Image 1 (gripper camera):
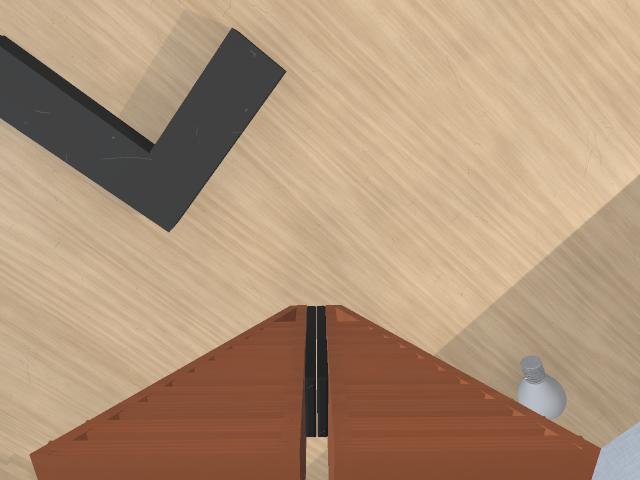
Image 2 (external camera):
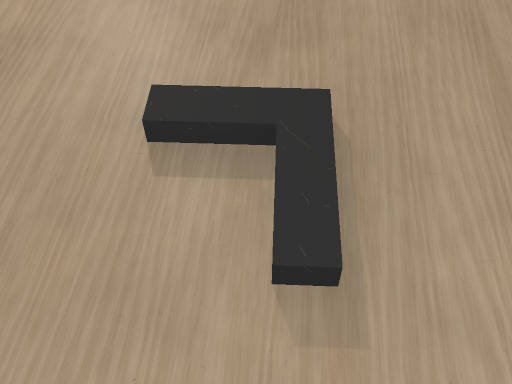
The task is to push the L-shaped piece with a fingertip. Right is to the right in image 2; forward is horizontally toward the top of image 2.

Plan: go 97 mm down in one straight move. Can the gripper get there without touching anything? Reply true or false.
true
